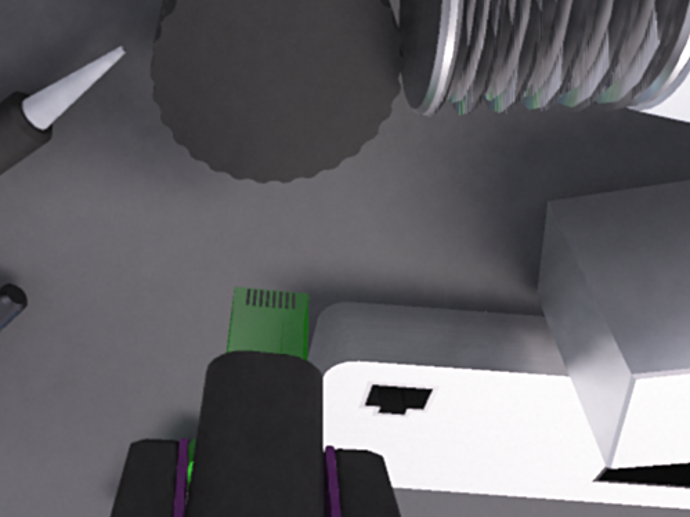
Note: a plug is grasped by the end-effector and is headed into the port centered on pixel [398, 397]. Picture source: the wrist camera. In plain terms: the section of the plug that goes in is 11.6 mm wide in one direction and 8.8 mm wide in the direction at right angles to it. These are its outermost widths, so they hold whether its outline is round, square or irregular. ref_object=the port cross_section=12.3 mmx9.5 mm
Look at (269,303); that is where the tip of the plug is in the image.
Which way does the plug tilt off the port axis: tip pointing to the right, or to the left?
right
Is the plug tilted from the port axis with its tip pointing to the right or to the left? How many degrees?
right, 4 degrees
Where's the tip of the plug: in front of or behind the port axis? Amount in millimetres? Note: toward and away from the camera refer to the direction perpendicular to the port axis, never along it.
in front, 40.0 mm
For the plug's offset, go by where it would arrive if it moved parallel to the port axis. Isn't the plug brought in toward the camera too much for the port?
Yes
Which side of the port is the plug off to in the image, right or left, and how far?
Left, 20.4 mm
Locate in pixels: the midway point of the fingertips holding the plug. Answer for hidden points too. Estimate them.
(254,456)
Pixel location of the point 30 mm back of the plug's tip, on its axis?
(257,468)
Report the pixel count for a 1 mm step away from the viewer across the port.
3.0
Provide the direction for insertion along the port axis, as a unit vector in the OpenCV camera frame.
[0.05, -0.70, 0.71]
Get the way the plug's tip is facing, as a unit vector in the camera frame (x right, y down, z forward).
[0.12, -0.70, 0.70]
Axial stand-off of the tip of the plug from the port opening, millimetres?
8.8 mm
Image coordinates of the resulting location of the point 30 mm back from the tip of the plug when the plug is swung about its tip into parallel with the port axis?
(274,469)
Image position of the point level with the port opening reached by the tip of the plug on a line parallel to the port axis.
(268,265)
